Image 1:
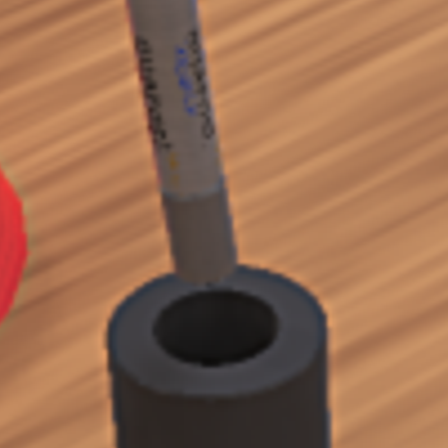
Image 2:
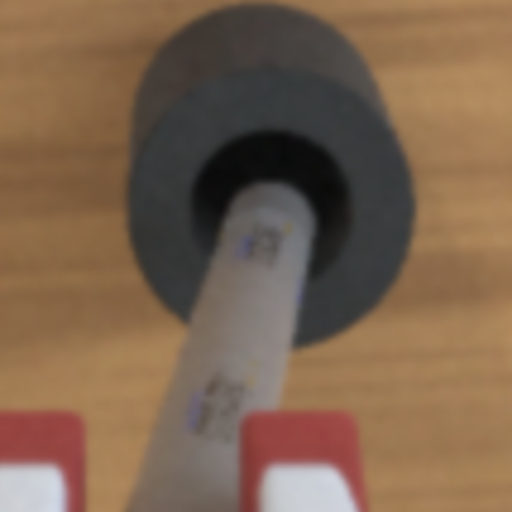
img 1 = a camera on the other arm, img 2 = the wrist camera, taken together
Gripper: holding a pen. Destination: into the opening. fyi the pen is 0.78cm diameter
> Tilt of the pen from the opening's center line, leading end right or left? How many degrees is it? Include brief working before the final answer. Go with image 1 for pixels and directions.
Leading end at (207, 269)
30 mm back along its center line: (171, 59)
If it were straight, that would be at (194, 52)
The difference has a component of 23.4 px left
At about 9.03 px/mm, that's 23.4 / 9.03 = 2.6 mm
Its rear end leans asin(2.6 / 30) = 5° that way, so its leading end points right
Answer: Right, 5 degrees

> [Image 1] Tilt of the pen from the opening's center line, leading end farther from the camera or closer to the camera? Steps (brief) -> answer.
Leading end at (207, 269)
30 mm back along its center line: (171, 59)
If it were straight, that would be at (194, 52)
The difference has a component of 4.1 px closer to the camera
At about 4.78 px/mm, that's 4.1 / 4.78 = 0.9 mm
Its rear end leans asin(0.9 / 30) = 2° that way, so its leading end points farther from the camera
Answer: Farther
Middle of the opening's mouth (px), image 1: (216, 327)
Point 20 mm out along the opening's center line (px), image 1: (208, 189)
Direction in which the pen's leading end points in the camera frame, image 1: [0.19, 0.75, 0.64]
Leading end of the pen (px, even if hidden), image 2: (270, 223)
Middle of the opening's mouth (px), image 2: (271, 211)
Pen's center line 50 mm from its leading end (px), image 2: (233, 357)
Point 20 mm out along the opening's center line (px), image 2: (279, 261)
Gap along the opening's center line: 8.4 mm
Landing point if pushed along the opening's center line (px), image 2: (267, 203)
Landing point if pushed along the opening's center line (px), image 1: (210, 325)

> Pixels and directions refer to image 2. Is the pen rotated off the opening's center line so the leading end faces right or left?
Right

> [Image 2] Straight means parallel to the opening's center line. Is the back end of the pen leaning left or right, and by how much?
Left, 5°
